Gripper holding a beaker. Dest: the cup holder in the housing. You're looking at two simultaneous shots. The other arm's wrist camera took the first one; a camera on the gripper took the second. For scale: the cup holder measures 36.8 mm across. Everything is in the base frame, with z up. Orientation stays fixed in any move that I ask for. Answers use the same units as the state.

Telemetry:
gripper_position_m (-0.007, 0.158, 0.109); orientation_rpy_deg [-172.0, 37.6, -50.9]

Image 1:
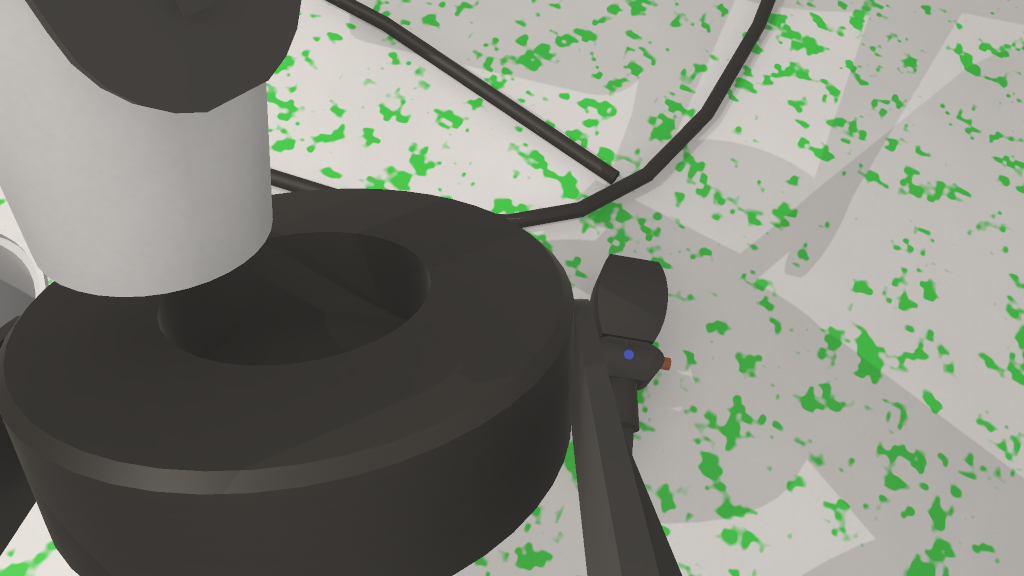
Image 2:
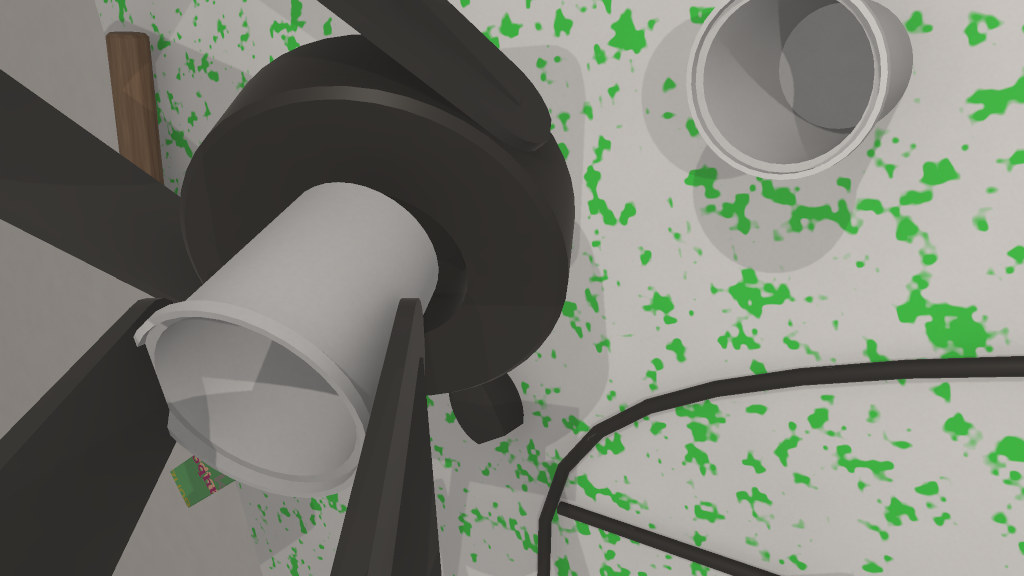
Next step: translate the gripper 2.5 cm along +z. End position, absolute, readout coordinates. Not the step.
(-0.007, 0.158, 0.134)
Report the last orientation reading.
[-172.0, 37.6, -50.9]
